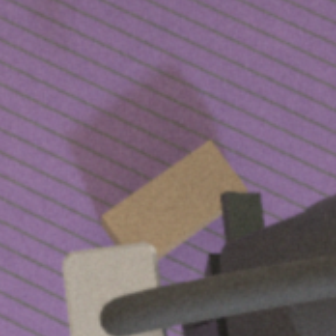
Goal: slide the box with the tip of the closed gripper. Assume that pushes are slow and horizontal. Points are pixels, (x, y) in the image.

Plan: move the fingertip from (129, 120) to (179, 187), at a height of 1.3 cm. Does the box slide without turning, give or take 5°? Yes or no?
No
